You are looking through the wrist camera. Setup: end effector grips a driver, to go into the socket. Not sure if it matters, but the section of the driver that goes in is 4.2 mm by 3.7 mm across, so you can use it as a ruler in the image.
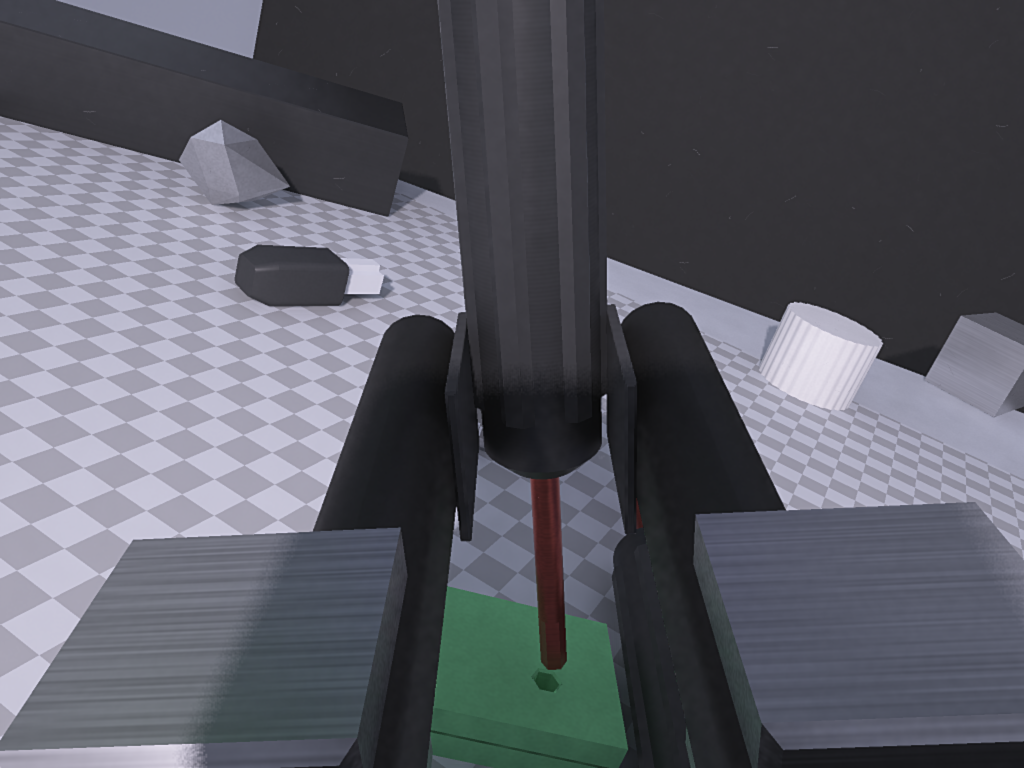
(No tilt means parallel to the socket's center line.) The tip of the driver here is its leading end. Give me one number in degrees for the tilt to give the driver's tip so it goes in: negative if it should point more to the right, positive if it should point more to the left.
+19°
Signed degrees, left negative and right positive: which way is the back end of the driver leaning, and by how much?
-19°
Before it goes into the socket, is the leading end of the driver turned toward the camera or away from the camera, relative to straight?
away
